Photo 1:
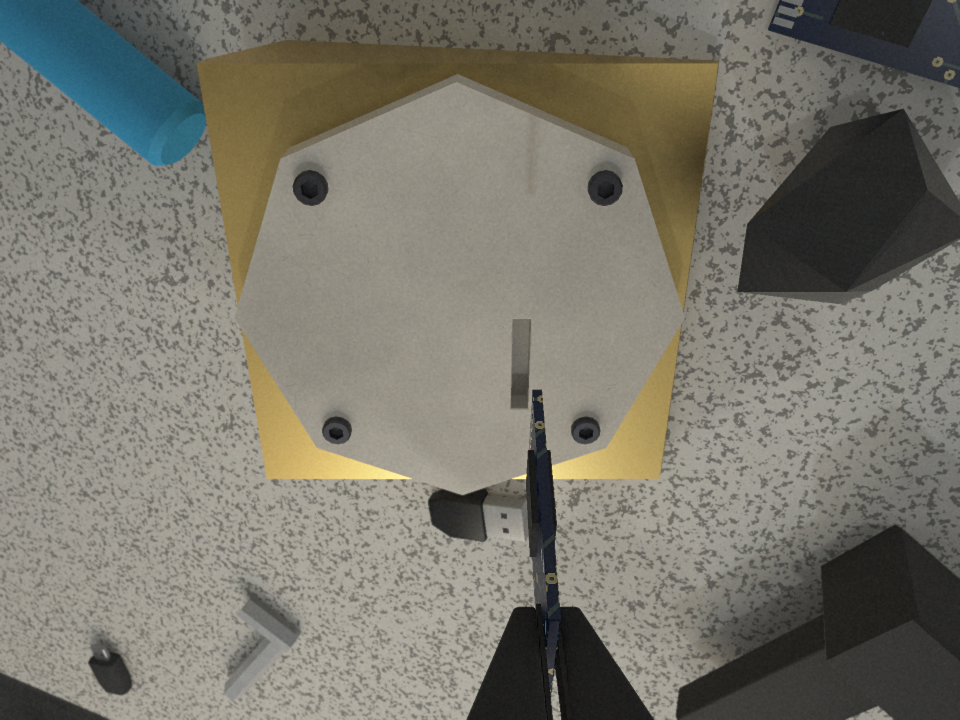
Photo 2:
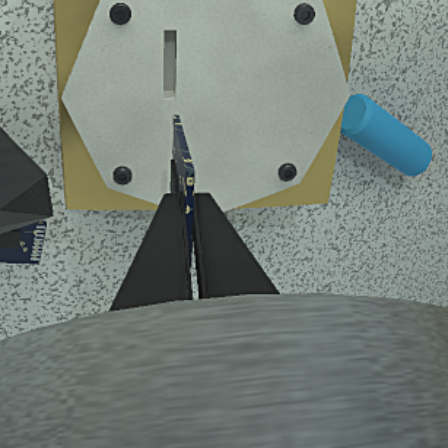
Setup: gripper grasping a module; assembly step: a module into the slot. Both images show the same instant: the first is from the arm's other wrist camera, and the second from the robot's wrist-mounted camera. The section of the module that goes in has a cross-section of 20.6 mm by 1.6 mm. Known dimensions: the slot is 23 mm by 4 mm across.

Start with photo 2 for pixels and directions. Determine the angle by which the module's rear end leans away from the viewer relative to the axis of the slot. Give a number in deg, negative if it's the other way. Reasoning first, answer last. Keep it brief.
If it were straight, the module would be seen about 30° from end-on
It's seen about 19° from end-on
Its rear end leans 30 - 19 = 11° toward the viewer, so its tip points away from the viewer
Answer: -11
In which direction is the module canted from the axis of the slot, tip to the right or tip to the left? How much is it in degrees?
2° left
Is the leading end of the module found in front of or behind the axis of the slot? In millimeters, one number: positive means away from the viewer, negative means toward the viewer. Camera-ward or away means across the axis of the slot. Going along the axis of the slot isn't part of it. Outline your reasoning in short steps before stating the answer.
Photo 2: tip at [175, 153], slot at [169, 64]
Photo 1: tip at [534, 432], slot at [520, 365]
Let g be the gap along the axis, d the offset away from photo 2's camera, and s the offset to the right in photo 2
s ≈ -1.5 mm
In photo 2 it looks 23.0 mm out along the axis: 0.36 g + 0.93 d + 0.01 s = 23.0
In photo 1 it looks 11.7 mm out along the axis: 0.5 g - 0.87 d + 0.02 s = 11.7
Solving: g = 39.7 mm, d = 9.4 mm
Answer: 9.4
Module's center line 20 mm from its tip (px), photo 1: [540, 526]
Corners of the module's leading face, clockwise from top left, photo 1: [532, 388], [541, 388], [536, 471], [527, 471]
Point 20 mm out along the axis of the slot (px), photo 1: [525, 414]
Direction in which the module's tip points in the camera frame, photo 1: [0.00, -0.66, 0.75]
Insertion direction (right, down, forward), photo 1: [0.00, -0.49, 0.87]
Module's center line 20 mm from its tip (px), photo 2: [180, 180]
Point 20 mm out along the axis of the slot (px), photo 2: [173, 90]
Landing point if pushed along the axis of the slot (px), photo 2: [168, 92]
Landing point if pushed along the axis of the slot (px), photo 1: [523, 327]
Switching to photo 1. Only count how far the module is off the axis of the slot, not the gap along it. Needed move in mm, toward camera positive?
-9.3 mm
